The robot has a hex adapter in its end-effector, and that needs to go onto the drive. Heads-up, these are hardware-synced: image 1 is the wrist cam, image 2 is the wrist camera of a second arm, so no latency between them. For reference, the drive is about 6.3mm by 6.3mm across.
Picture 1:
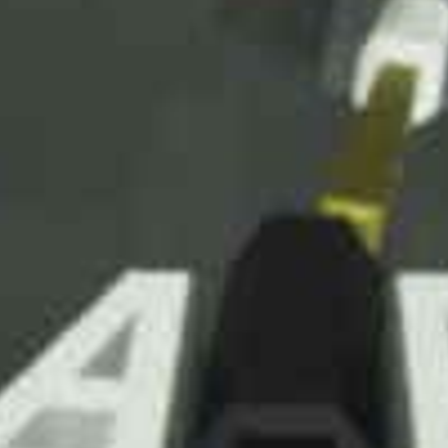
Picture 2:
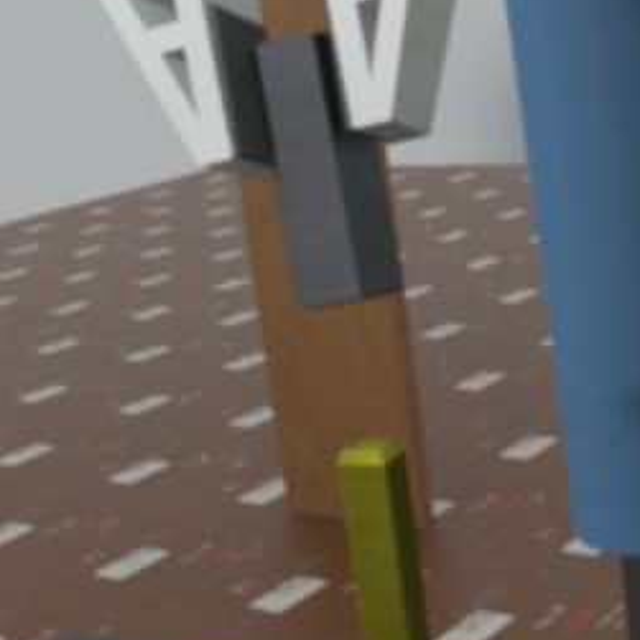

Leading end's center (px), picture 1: (306, 269)
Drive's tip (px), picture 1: (345, 236)
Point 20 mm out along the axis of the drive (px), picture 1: (317, 310)
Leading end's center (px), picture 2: (350, 299)
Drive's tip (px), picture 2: (370, 445)
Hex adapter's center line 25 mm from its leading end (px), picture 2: (310, 82)
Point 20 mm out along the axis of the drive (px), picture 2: (348, 283)
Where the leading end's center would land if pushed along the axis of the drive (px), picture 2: (371, 455)
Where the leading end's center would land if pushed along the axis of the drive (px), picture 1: (333, 203)

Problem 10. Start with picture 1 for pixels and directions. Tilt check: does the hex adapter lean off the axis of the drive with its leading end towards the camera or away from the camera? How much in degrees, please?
Towards, 5 degrees

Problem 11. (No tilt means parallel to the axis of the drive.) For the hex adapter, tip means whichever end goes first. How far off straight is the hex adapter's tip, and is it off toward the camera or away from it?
5°, toward the camera

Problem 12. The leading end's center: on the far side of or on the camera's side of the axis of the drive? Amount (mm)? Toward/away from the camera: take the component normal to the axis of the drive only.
Camera's side, 3 mm

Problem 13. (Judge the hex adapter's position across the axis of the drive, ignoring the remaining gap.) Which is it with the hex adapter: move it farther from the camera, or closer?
Move it farther from the camera, 3 mm.

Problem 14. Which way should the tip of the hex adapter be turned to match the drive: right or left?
Right

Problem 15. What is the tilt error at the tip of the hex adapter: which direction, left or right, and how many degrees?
Left, 8°

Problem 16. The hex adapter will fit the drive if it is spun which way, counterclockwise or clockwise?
clockwise

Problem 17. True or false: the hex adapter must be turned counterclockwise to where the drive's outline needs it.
False
